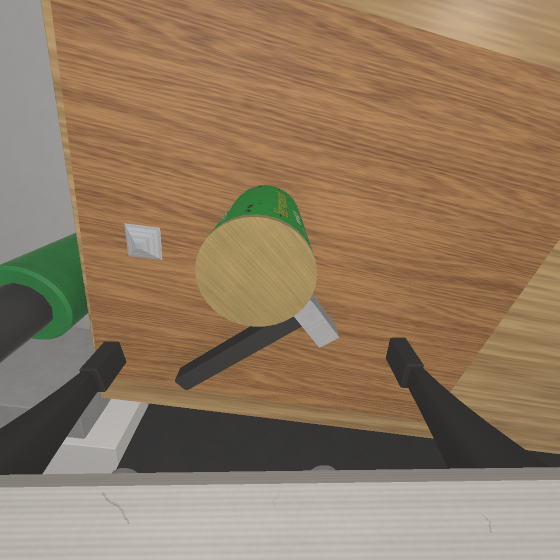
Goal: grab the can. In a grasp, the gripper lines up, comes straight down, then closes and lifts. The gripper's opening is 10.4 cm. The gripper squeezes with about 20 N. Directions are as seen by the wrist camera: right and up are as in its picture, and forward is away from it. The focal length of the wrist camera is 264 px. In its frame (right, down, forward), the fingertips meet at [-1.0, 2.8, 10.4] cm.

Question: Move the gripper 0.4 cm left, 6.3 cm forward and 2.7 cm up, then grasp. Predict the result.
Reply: It's held firmly, and lifts cleanly.

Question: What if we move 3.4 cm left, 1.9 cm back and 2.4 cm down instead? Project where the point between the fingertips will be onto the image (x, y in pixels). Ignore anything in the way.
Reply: [145, 439]

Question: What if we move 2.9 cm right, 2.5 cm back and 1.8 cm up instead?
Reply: [346, 311]
